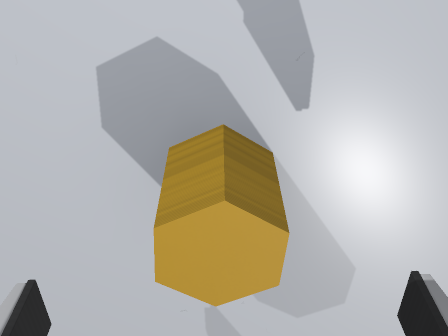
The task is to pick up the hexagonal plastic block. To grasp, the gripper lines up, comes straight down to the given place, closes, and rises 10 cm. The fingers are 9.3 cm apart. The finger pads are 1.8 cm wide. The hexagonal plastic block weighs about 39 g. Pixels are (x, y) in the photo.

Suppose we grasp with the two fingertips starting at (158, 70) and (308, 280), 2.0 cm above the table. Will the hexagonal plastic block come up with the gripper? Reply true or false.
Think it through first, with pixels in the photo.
Way in: clear.
The fingers overlap it by 1.8 cm from their tips.
Width at the pads: 3.5 cm
Once gripped, the pads press on it head-on.
Weight: about 39 g
Center of mass: (219, 210), 1.2 cm horizontally from the middle of where it's gripped
The pads can hold that.
Answer: true
